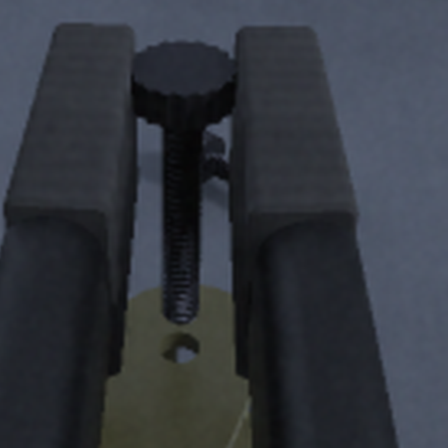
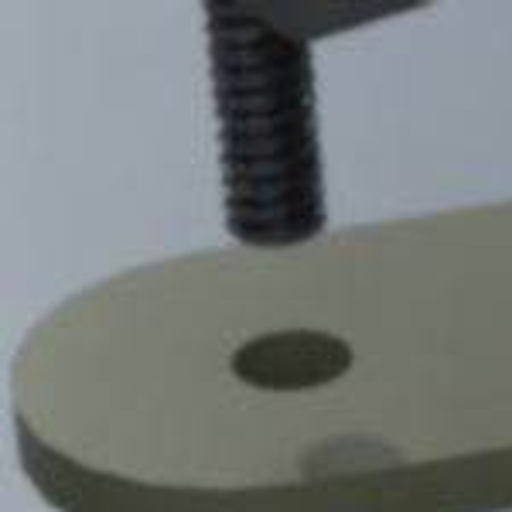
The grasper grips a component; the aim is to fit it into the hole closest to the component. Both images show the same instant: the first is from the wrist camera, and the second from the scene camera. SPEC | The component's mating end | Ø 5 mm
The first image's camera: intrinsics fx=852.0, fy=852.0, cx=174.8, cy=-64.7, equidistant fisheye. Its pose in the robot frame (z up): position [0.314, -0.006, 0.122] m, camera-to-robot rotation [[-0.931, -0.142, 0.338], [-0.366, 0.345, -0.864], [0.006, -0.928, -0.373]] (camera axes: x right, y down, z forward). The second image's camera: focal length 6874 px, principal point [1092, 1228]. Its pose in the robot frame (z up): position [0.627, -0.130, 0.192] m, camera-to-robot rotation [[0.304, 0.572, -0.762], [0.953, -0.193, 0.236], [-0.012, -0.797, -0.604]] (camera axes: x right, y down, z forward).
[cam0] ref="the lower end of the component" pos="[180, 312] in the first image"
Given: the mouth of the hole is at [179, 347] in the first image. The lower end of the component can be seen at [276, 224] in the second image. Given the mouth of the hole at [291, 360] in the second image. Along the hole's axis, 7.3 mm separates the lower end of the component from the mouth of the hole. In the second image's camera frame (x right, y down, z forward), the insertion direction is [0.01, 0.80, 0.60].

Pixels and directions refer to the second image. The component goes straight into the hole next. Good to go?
Yes. It's lined up and straight, so push it straight in.
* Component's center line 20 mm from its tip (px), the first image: [181, 202]
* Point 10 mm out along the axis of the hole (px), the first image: [179, 299]
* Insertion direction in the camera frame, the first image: [-0.01, 0.93, 0.37]
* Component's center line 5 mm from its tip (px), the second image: [267, 129]
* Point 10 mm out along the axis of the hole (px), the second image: [274, 173]
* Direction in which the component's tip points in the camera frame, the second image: [0.01, 0.80, 0.61]
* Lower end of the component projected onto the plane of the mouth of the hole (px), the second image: [289, 359]
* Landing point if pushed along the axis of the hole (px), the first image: [180, 346]
